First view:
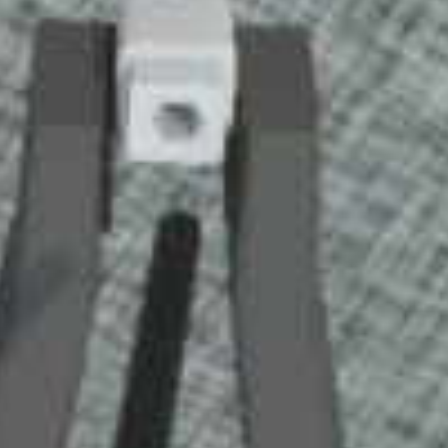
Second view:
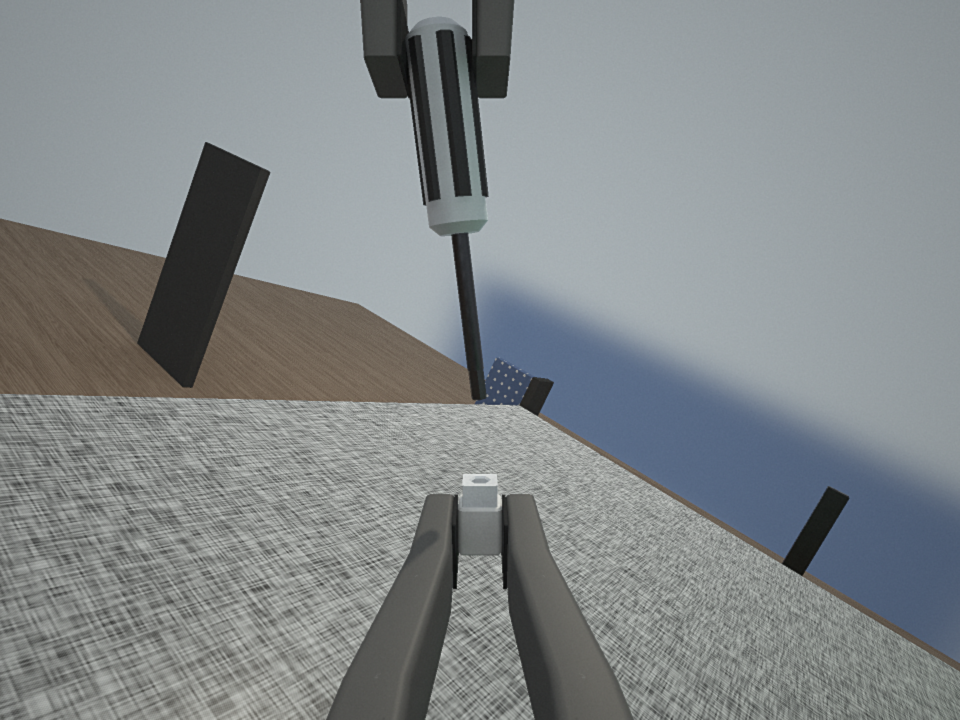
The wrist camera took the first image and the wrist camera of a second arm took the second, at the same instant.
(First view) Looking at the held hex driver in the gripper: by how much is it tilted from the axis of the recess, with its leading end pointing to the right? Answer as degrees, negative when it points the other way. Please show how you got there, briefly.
Leading end at x=180, y=227
30 mm back along its center line: x=153, y=379
If it were straight, that would be at x=187, y=380
The difference has a component of 34.3 px to the left
At about 10.02 px/mm, that's 34.3 / 10.02 = 3.4 mm
Its rear end leans asin(3.4 / 30) = 7° that way, so its leading end points to the right
Answer: 7
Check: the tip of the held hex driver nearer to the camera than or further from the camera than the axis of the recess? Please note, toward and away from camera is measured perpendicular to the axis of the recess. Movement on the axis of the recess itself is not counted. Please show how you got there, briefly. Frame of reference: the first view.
The first view: leading end at x=180, y=227, recess at x=176, y=124
The second view: leading end at x=479, y=398, recess at x=480, y=479
Let g be the gap along the axis, d the offset away from the first view's camera, and s the offset to the right in the first view
s ≈ -0.1 mm
In the first view it looks 11.5 mm out along the axis: 0.47 g + 0.88 d = 11.5
In the second view it looks 26.1 mm out along the axis: 0.93 g - 0.37 d + 0.03 s = 26.1
Solving: g = 27.4 mm, d = -1.6 mm
Answer: nearer
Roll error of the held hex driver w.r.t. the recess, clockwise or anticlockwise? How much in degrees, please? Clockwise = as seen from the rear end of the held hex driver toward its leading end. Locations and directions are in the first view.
20° clockwise
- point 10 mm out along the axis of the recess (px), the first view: x=178, y=163
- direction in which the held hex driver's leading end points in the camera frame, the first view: [0.14, -0.46, 0.88]
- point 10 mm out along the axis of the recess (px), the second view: x=480, y=451
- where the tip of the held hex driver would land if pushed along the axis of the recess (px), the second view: x=479, y=477
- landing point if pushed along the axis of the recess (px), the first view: x=175, y=112
